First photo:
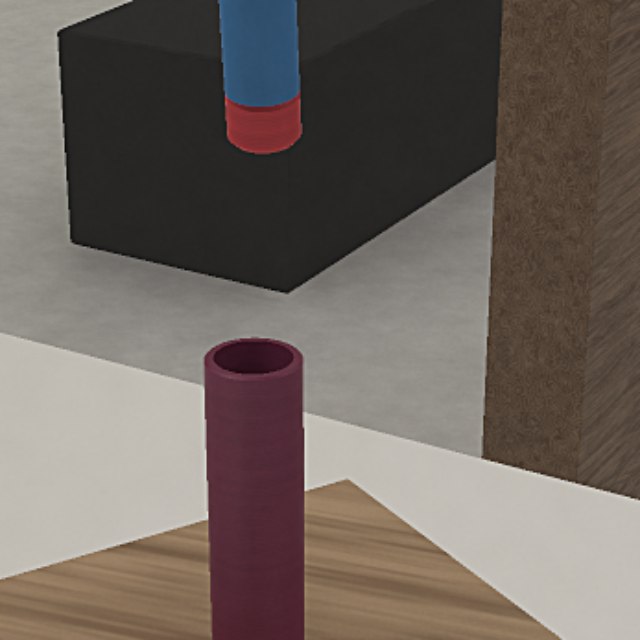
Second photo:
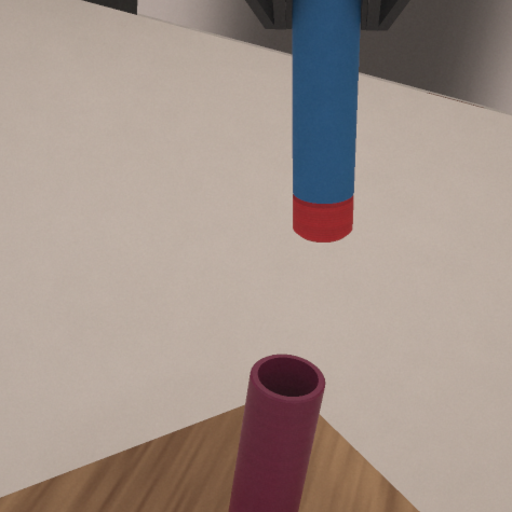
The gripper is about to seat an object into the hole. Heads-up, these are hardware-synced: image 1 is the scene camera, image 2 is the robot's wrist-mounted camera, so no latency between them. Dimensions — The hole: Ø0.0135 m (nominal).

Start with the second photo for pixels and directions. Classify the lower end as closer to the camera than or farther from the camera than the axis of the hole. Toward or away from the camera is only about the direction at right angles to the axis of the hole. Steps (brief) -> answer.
The second photo: lower end at x=322, y=231, hole at x=288, y=376
The first photo: lower end at x=264, y=139, hole at x=253, y=357
Let g be the gap along the axis, d the offset away from the second photo's camera, and s the offset to the right in the second photo
s ≈ 1.4 mm
In the second photo it looks 28.3 mm out along the axis: 0.79 g + 0.61 d = 28.3
In the first photo it looks 2.3 mm across the axis (right is positive): -0.97 d + 0.25 s = 2.3
Solving: g = 37.4 mm, d = -2.0 mm
Final answer: closer
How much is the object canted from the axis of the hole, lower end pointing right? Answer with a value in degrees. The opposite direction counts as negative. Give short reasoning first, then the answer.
Lower end at x=322, y=231
30 mm back along its center line: x=325, y=79
If it were straight, that would be at x=350, y=82
The difference has a component of 25.6 px left
At about 5.65 px/mm, that's 25.6 / 5.65 = 4.5 mm
Its top leans asin(4.5 / 30) = 9° that way, so its lower end points right
Final answer: 9
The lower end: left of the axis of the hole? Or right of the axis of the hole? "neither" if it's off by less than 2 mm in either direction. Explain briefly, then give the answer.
Lower end at x=322, y=231, hole at x=288, y=376
Gap along the axis ≈ 37.4 mm
Pushed straight in, it lands at x=293, y=383
Its miss has a component of 6.5 px right
Scale that way ≈ 4.6 px/mm
Offset = 6.5 / 4.6 = 1.4 mm
Final answer: neither
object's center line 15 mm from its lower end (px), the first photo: x=260, y=50
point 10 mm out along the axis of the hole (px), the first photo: x=252, y=301
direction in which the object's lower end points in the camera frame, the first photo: [0.03, 0.78, 0.62]
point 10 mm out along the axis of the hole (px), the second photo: x=295, y=339
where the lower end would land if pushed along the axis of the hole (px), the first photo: x=267, y=354
